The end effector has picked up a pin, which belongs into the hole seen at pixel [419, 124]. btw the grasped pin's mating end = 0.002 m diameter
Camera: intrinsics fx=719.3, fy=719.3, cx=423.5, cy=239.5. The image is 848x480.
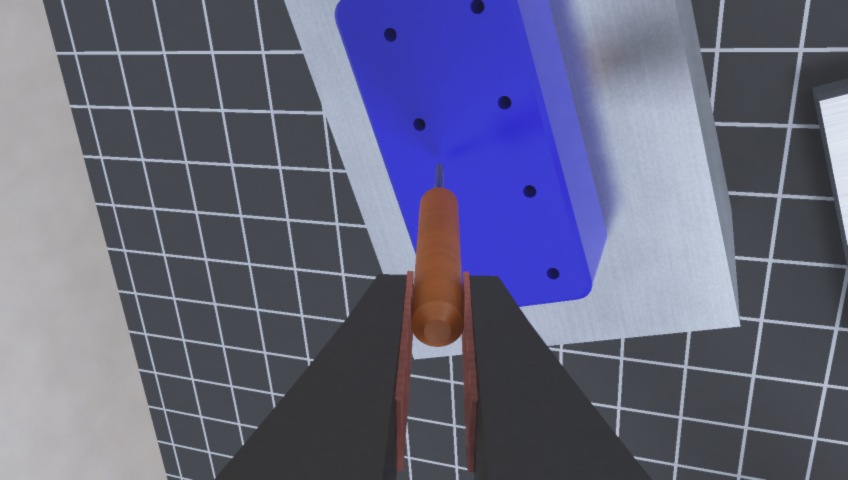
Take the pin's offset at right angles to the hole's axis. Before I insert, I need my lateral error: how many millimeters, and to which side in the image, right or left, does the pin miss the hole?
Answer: 6.1 mm, right

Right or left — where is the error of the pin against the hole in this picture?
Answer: Right

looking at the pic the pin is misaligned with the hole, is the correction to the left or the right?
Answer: to the left

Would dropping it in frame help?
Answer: No

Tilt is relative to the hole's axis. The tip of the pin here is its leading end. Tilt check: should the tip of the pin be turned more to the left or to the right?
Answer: right

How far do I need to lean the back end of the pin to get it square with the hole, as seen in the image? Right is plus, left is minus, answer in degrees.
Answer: -18.3°

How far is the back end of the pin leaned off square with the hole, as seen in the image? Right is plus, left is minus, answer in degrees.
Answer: 18.3°
